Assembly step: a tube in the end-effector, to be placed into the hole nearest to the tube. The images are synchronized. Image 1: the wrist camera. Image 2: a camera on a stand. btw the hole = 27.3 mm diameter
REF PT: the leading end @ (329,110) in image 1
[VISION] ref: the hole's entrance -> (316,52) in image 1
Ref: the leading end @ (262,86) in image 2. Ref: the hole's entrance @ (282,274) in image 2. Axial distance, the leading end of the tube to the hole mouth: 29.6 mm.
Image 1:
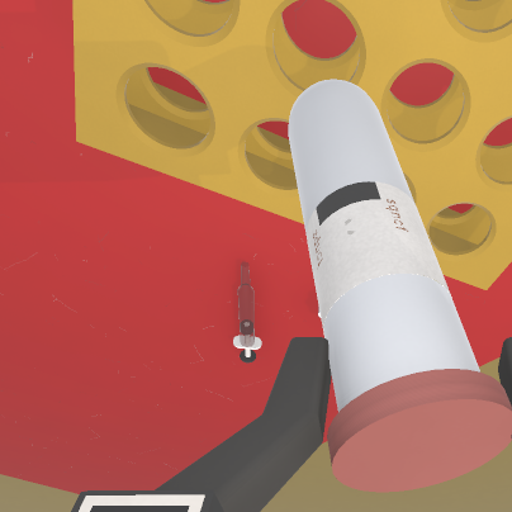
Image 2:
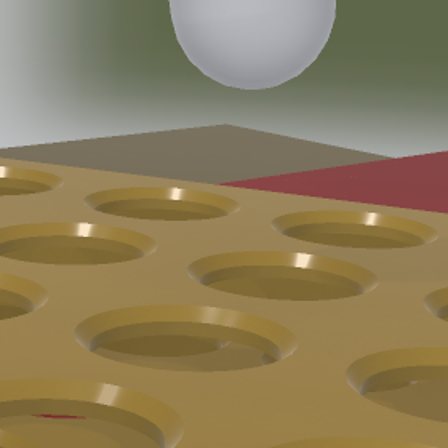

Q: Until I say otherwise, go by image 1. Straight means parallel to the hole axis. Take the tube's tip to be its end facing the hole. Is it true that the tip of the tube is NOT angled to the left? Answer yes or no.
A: no

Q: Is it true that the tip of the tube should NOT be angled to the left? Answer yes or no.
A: yes

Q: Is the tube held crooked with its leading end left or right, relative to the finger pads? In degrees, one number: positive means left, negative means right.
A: 13

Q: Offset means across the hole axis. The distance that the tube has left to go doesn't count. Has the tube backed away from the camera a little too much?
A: Yes

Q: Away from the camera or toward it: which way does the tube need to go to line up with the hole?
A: toward

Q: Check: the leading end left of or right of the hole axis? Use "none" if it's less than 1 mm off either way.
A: Right
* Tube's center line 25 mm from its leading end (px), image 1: (343,159)
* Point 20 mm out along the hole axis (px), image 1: (312,81)
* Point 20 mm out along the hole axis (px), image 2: (290,152)
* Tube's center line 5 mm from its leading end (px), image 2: (258,55)
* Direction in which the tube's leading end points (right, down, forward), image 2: [0.14, 0.94, 0.31]
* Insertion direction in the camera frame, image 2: [-0.03, 0.94, 0.34]
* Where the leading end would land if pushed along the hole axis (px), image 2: (250,267)
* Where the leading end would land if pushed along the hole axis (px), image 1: (333,65)
